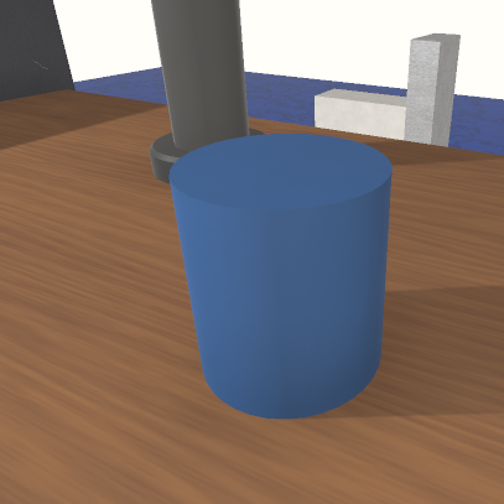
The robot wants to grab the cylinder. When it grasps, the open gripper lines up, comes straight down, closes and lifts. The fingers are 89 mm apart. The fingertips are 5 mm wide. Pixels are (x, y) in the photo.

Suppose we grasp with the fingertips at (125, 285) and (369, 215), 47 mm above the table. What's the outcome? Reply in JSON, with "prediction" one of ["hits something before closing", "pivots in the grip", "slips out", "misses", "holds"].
{"prediction": "holds"}
